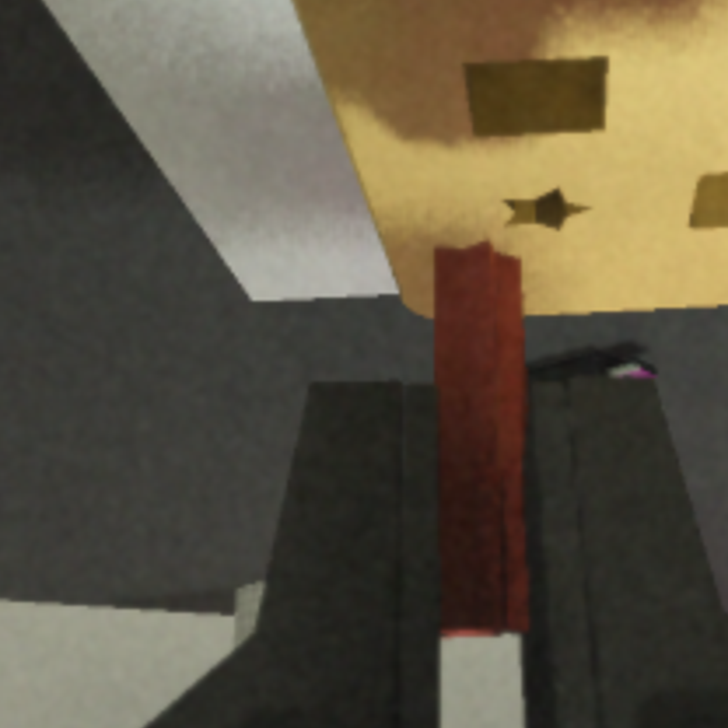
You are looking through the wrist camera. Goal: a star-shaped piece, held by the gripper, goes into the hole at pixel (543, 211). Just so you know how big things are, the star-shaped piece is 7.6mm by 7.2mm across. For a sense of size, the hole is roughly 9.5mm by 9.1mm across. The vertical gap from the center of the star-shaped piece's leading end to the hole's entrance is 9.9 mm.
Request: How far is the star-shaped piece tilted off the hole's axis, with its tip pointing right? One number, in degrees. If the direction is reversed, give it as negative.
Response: 0
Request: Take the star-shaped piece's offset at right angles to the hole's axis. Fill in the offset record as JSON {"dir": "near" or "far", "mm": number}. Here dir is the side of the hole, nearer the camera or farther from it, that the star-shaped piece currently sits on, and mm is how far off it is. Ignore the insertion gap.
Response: {"dir": "near", "mm": 11}
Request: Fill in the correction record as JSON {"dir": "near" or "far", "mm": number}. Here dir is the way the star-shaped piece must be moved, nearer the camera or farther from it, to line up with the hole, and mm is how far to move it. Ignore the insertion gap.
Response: {"dir": "far", "mm": 11}
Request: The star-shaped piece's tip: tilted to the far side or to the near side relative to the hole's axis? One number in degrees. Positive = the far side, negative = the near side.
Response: 0
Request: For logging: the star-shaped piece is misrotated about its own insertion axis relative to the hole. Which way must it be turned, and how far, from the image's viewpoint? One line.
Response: counterclockwise 7 degrees
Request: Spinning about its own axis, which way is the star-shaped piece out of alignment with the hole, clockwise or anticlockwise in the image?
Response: It's out clockwise.
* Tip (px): (472, 258)
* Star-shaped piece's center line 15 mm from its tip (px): (477, 435)
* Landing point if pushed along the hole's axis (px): (470, 154)
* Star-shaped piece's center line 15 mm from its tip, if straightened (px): (476, 435)
